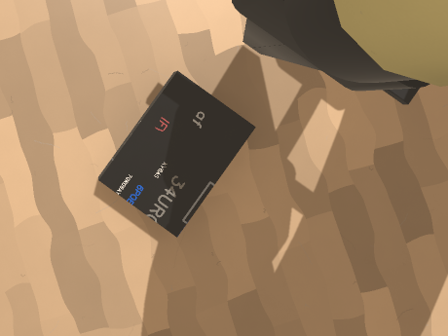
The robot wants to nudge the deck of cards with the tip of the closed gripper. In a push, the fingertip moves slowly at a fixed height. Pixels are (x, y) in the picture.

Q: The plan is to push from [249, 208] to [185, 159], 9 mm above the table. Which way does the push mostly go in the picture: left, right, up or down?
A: left

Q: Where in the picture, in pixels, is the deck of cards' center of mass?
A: [175, 152]

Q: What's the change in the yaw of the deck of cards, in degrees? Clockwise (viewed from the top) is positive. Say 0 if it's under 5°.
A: 0
